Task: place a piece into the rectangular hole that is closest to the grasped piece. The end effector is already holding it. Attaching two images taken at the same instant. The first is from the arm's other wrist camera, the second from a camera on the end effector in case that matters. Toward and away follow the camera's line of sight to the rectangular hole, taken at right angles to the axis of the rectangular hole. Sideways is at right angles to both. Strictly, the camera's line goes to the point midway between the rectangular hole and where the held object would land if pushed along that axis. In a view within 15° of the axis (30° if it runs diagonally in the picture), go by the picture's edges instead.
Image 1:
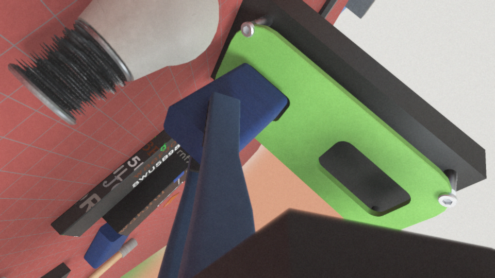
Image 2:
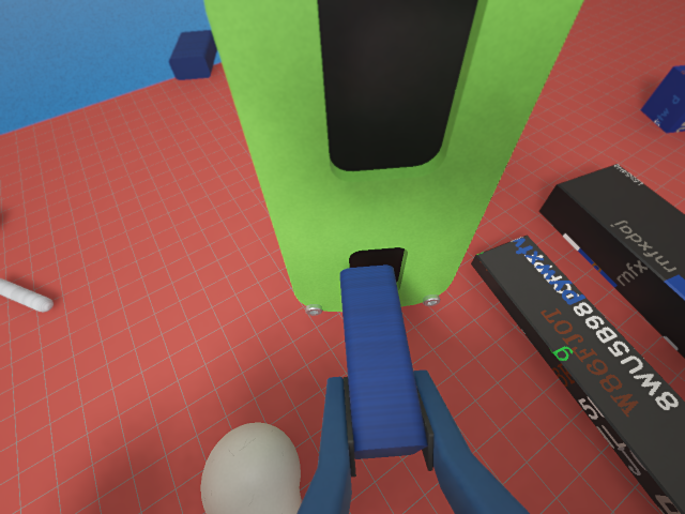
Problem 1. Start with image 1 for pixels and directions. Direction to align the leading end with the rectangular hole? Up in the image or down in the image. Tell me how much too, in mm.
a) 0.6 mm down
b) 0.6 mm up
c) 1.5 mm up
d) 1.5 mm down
d
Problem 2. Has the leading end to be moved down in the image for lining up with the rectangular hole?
yes
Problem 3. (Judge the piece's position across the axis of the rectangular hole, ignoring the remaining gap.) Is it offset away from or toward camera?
Toward
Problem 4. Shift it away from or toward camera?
Away
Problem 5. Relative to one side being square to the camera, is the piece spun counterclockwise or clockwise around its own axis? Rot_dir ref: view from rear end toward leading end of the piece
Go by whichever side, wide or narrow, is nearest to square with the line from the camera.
counterclockwise
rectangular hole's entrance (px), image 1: (261, 93)
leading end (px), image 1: (258, 91)
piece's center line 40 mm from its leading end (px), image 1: (200, 136)
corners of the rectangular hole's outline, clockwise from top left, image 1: (246, 61), (293, 101), (275, 124), (233, 86)
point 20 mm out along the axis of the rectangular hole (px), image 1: (237, 112)
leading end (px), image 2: (365, 289)
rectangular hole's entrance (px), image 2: (376, 274)
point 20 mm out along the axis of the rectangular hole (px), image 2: (386, 335)
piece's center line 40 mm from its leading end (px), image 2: (384, 435)
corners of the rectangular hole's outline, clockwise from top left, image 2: (348, 251), (409, 246), (398, 293), (350, 297)
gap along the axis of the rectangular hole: 4.8 mm
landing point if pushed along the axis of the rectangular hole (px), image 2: (364, 276)
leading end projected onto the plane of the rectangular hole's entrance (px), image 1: (264, 87)
